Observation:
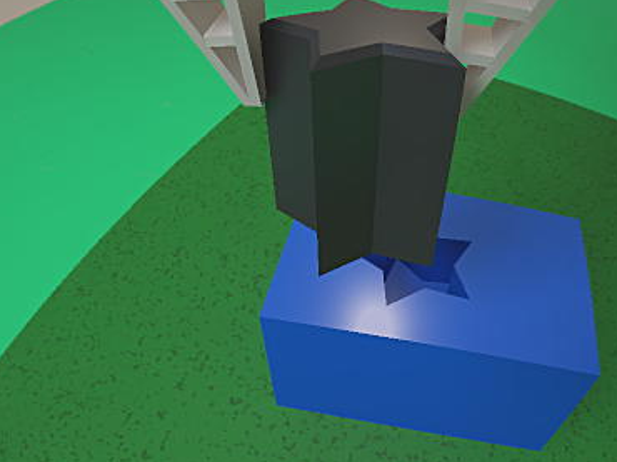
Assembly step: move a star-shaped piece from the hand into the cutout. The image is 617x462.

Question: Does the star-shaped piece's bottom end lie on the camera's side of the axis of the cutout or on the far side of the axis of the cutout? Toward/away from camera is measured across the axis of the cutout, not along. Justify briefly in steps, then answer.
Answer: Leading end at (362, 223), cutout at (416, 259)
Gap along the axis ≈ 24.1 mm
Pushed straight in, it lands at (358, 305)
Its miss has a component of 53.0 px towards the camera
Scale that way ≈ 3.26 px/mm
Offset = 53.0 / 3.26 = 16.3 mm
=> camera's side
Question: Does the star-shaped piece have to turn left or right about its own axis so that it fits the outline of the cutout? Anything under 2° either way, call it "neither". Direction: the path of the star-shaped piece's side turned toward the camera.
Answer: neither
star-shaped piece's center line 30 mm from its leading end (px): (368, 77)
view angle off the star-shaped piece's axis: 48°
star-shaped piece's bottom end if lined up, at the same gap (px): (429, 179)
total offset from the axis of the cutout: 20.1 mm
